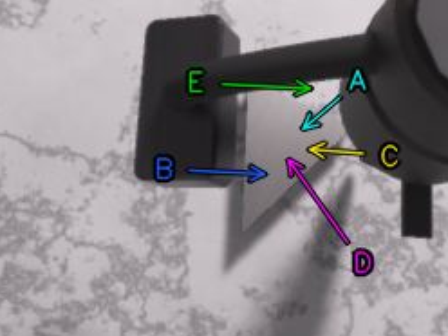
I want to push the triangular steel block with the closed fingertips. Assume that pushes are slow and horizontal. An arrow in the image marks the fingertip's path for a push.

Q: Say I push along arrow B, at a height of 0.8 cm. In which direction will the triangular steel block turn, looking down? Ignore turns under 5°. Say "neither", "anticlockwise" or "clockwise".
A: anticlockwise
